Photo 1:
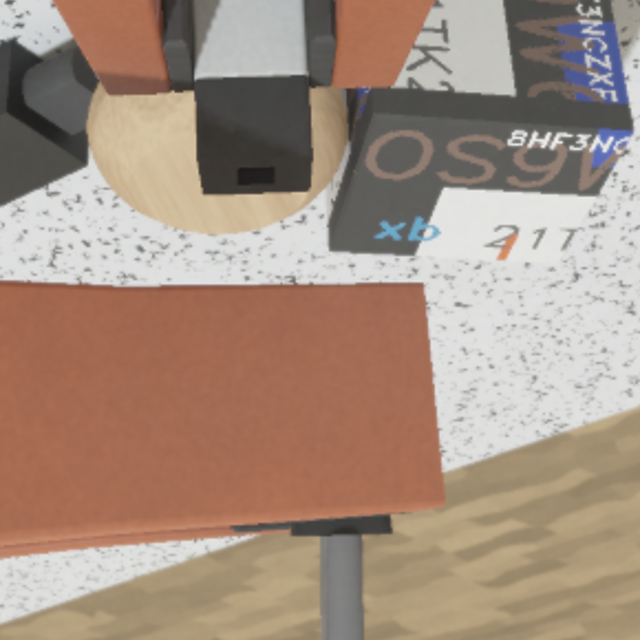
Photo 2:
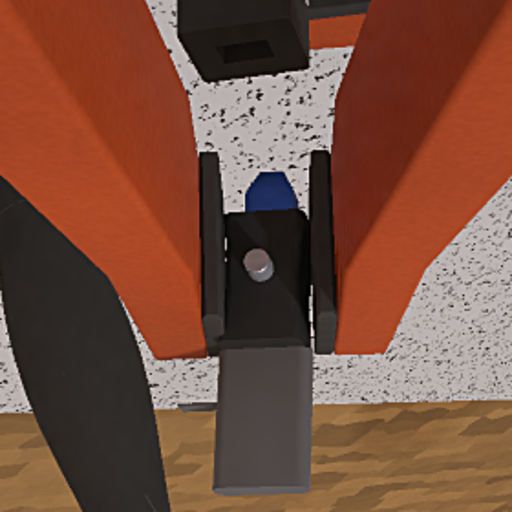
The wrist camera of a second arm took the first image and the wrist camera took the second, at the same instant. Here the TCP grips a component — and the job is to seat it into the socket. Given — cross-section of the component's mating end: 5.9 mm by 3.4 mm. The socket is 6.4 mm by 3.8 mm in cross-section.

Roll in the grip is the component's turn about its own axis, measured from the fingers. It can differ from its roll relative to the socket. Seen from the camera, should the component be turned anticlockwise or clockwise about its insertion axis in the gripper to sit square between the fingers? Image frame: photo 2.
Clockwise
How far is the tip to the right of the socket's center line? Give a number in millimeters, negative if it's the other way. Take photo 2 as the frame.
+3.0
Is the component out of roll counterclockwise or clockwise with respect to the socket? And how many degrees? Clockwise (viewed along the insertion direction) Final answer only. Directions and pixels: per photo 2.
2 degrees clockwise
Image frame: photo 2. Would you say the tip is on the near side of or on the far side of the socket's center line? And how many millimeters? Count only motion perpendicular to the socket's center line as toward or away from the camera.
6.9 mm to the far side
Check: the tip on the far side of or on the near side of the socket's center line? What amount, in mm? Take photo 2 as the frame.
6.9 mm to the far side
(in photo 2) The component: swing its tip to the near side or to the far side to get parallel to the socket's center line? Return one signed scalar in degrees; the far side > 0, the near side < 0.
-1
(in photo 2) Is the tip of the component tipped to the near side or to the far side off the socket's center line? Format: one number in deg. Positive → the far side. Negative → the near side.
+1
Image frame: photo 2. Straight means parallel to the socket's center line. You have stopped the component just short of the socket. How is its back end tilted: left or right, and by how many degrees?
Left, 3°
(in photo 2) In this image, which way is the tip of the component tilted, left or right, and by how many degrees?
Right, 3 degrees
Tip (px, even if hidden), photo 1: x=336, y=294
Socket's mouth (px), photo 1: x=255, y=176
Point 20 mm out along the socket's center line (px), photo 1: x=264, y=372
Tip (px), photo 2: x=273, y=174
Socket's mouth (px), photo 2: x=245, y=51
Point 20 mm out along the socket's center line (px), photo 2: x=248, y=204
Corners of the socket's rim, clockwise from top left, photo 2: x=215, y=46, x=266, y=39, x=275, y=56, x=224, y=63
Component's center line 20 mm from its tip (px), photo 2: x=267, y=326
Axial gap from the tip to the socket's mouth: 12.8 mm
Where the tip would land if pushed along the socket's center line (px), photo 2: x=270, y=82
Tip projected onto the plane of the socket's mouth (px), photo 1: x=330, y=170
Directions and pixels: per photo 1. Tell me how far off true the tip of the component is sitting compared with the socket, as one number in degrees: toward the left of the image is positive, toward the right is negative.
-2°
